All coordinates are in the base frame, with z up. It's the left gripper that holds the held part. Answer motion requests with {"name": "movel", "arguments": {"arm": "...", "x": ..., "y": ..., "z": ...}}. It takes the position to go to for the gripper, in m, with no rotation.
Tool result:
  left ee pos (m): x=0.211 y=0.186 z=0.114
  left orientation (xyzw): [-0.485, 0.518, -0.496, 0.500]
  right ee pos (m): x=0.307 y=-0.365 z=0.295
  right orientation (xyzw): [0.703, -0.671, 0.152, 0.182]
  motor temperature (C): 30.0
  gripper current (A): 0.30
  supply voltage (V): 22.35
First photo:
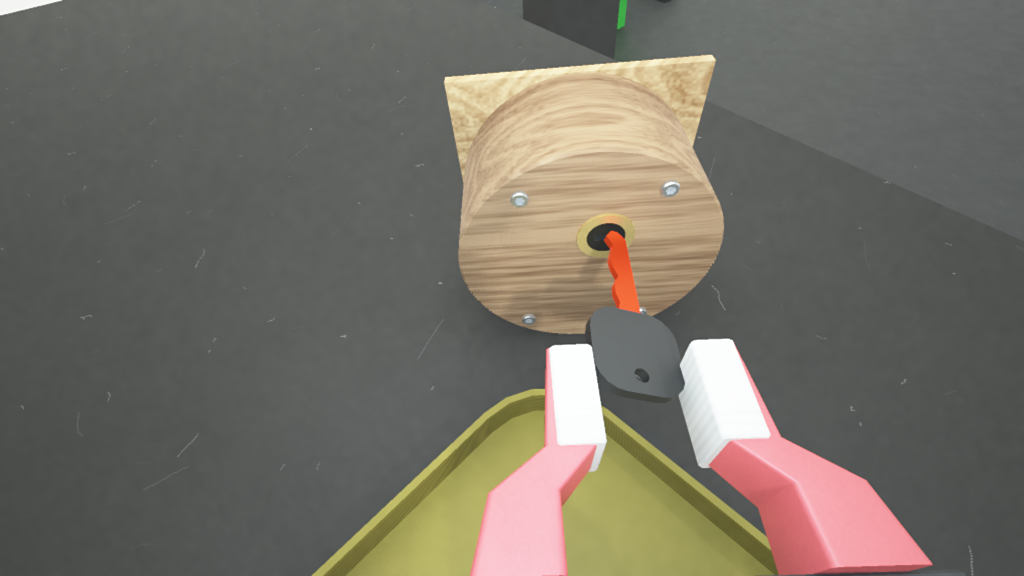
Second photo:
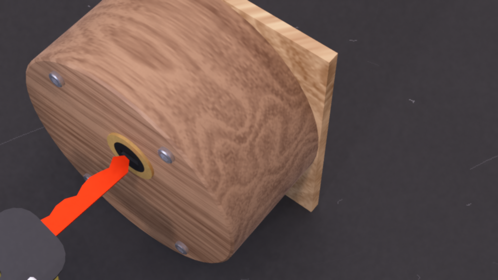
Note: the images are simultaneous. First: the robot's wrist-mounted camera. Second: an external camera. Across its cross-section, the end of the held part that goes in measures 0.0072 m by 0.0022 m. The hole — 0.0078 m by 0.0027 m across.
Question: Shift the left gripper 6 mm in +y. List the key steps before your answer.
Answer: Now at x=0.211 y=0.186 z=0.114
Move by x=0.000 y=0.006 z=0.000
x: 0.211 + 0.000 = 0.211
y: 0.186 + 0.006 = 0.192
z: 0.114 + 0.000 = 0.114
Answer: {"name": "movel", "arguments": {"arm": "left", "x": 0.211, "y": 0.192, "z": 0.114}}
